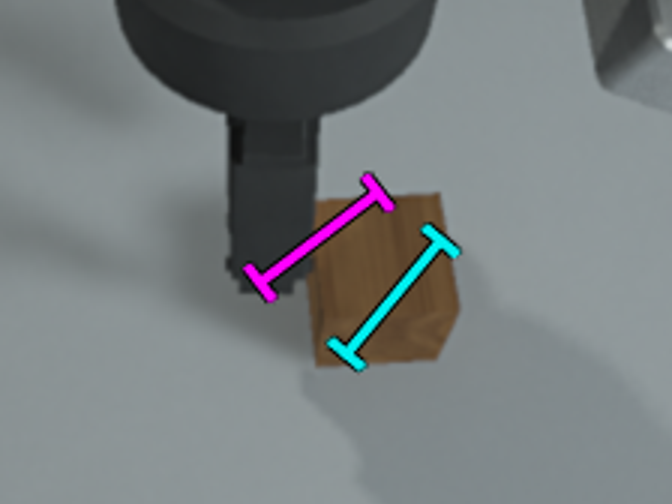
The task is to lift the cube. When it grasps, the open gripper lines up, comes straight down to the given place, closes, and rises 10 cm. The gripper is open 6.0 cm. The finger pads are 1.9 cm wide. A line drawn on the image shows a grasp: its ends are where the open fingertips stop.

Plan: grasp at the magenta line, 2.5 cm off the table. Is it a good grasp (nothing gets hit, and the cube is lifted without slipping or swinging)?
No.
